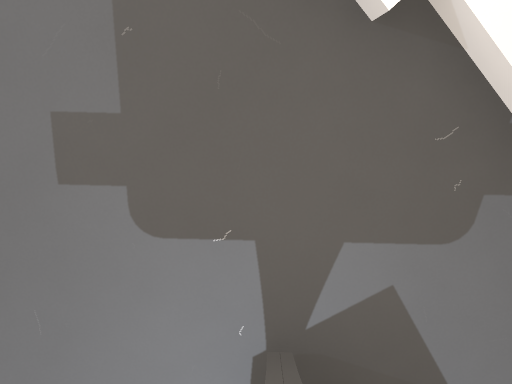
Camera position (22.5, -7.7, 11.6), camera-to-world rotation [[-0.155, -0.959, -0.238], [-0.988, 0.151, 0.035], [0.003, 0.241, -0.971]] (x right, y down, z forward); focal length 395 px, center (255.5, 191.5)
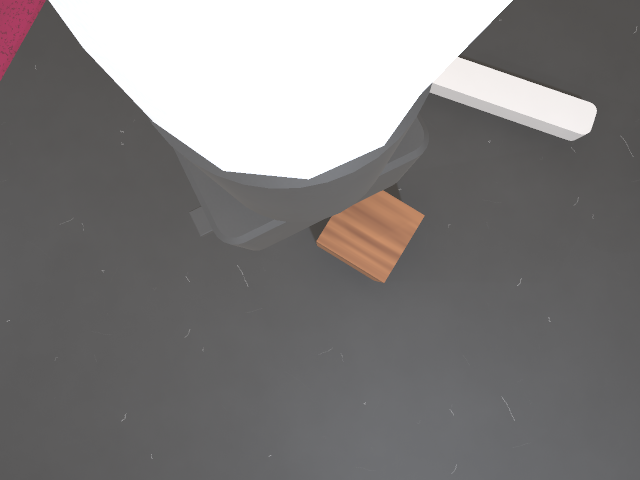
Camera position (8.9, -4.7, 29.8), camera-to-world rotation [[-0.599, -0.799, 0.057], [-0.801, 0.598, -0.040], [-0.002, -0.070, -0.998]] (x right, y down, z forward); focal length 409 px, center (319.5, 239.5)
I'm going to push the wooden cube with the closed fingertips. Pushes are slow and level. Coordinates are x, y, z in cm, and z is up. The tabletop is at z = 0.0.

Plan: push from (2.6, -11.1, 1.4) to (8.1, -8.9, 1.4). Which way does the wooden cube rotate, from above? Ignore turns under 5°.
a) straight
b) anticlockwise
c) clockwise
a
